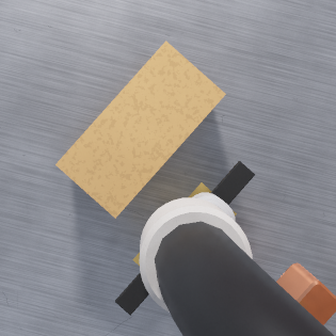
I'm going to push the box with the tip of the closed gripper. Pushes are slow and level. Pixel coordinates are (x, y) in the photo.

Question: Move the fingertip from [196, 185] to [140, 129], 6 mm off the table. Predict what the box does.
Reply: It slides along with almost no turn.
